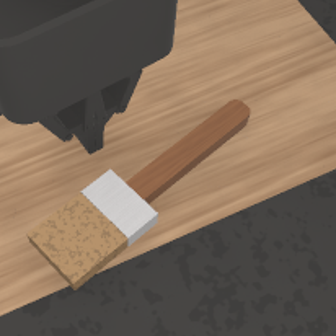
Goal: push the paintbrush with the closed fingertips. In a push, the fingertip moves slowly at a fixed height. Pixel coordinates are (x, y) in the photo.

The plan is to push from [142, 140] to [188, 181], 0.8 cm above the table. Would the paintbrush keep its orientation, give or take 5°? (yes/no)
no
